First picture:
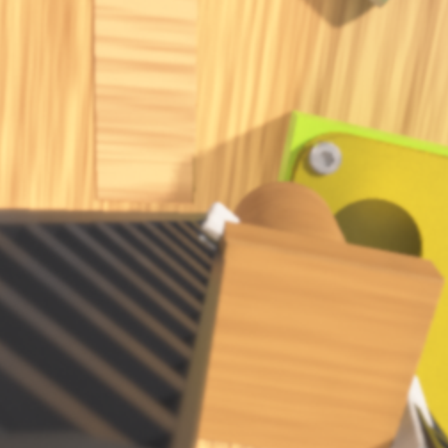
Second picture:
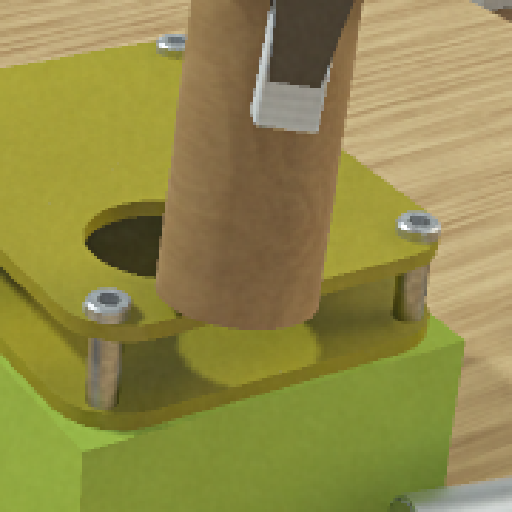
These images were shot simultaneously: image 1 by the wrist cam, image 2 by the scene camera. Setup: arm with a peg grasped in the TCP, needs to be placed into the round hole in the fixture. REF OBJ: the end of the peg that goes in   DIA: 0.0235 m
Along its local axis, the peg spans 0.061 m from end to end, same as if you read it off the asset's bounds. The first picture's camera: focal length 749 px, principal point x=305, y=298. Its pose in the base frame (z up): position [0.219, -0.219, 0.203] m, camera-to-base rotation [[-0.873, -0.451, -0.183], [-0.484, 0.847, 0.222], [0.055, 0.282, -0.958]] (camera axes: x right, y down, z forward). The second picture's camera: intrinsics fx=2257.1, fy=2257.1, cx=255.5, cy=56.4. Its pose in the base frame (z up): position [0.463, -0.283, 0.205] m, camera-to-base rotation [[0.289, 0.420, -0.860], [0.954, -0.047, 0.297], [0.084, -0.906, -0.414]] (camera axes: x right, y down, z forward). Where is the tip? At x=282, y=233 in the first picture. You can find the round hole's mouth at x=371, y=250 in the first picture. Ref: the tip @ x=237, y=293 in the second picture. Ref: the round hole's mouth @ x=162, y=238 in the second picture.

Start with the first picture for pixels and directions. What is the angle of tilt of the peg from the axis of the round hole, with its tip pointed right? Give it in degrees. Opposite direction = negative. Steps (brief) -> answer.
Tip at x=282, y=233
50 mm back along its center line: x=304, y=329
If it were straight, that would be at x=290, y=297
The difference has a component of 14.0 px right
At about 6.39 px/mm, that's 14.0 / 6.39 = 2.2 mm
Its back end leans asin(2.2 / 50) = 3° that way, so its tip points left
Answer: -3

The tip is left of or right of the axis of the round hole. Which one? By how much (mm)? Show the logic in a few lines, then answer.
Tip at x=282, y=233, round hole at x=371, y=250
Gap along the axis ≈ 1.5 mm
Pushed straight in, it lands at x=282, y=232
Its miss has a component of 89.2 px left
Scale that way ≈ 4.48 px/mm
Offset = 89.2 / 4.48 = 19.9 mm
Answer: left, 19.9 mm

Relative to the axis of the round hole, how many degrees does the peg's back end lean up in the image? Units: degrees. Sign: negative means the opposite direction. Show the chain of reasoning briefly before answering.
Tip at x=282, y=233
50 mm back along its center line: x=304, y=329
If it were straight, that would be at x=290, y=297
The difference has a component of 32.1 px down in the image
At about 6.09 px/mm, that's 32.1 / 6.09 = 5.3 mm
Its back end leans asin(5.3 / 50) = 6° that way, so its tip points up in the image
Answer: -6

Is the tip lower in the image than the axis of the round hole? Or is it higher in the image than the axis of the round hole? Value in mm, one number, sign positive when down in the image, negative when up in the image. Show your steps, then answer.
Tip at x=282, y=233, round hole at x=371, y=250
Gap along the axis ≈ 1.5 mm
Pushed straight in, it lands at x=282, y=232
Its miss has a component of 19.7 px up in the image
Scale that way ≈ 4.41 px/mm
Offset = 19.7 / 4.41 = 4.5 mm
Answer: -4.5
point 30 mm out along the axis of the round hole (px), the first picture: x=393, y=286
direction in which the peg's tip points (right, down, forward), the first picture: [-0.10, -0.38, 0.92]
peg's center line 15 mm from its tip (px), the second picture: x=250, y=196
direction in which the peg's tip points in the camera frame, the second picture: [-0.13, 0.94, 0.31]
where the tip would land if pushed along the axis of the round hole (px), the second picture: x=236, y=302
